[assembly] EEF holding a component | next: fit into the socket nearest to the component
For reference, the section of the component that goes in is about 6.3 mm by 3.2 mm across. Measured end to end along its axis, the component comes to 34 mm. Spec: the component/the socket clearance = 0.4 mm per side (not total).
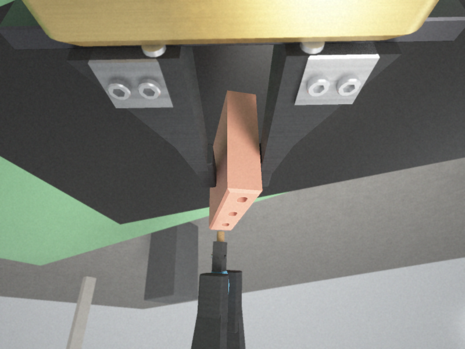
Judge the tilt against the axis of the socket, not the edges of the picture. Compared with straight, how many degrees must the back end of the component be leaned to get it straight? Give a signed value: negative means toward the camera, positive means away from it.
-10.3°
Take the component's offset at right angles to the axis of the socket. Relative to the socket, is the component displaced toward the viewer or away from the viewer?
Away from the viewer
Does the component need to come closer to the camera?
Yes.
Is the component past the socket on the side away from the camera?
Yes
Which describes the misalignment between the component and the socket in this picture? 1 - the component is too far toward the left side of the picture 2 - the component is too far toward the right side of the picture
1
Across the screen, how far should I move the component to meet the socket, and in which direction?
6.0 mm to the right
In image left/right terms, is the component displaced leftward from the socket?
Yes
